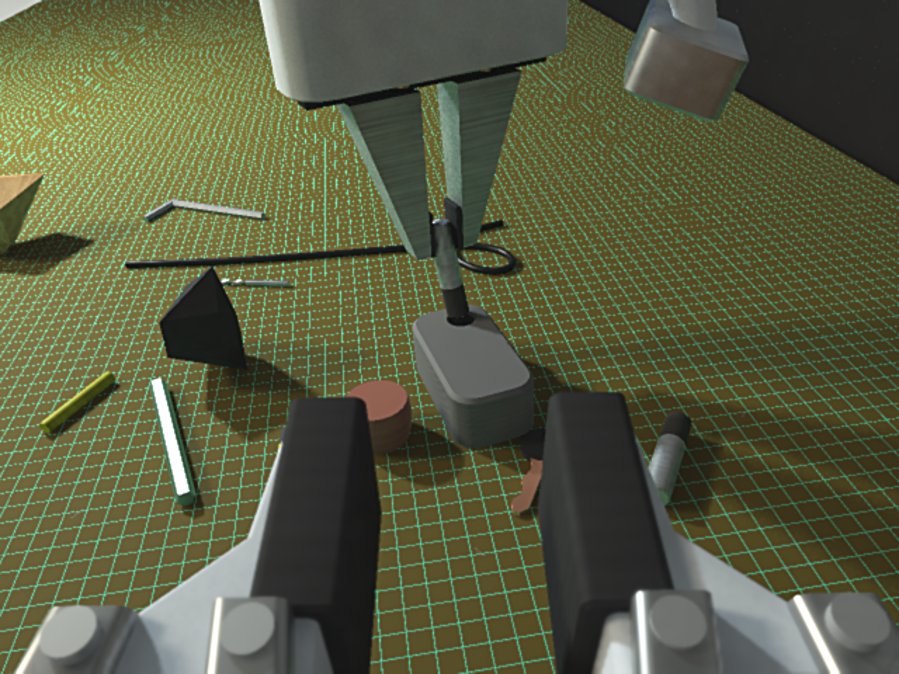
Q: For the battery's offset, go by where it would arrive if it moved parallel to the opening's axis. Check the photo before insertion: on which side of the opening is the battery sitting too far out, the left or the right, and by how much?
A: The left, 1.2 mm

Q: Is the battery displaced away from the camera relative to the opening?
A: Yes

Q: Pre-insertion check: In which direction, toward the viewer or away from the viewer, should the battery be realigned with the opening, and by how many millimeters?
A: Toward the viewer, 2.8 mm

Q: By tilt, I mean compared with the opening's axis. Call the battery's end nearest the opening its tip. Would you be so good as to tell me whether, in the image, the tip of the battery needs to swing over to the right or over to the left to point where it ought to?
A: It needs to swing 8.6° over to the left.

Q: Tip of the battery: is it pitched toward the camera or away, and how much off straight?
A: Toward, 8.0°
